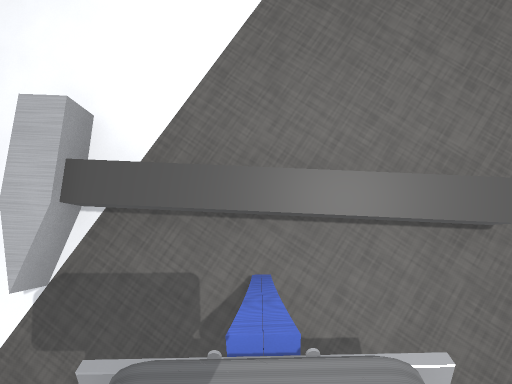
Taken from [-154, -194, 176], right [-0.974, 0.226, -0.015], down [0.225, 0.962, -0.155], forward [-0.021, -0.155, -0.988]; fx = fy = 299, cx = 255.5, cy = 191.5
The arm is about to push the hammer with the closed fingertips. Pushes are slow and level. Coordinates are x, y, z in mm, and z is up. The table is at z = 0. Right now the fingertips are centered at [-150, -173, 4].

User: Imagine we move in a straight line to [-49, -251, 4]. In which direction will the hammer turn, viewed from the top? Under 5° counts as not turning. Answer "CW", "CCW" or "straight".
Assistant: straight
